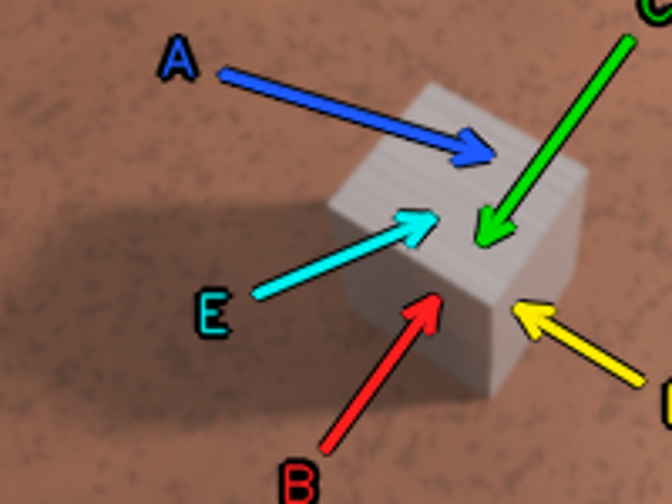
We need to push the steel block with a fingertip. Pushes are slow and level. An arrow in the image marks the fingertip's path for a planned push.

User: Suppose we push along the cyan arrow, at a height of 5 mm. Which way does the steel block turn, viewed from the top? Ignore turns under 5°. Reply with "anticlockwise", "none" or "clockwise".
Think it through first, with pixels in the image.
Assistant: The push goes from [257, 293] to [430, 219].
In the image, it goes mostly right.
The center of mass is at [461, 243]. Projected to the push's height, it's at [462, 279].
The push's line passes above the center of mass.
Pushing right, above the center of mass, turns it clockwise.
Answer: clockwise
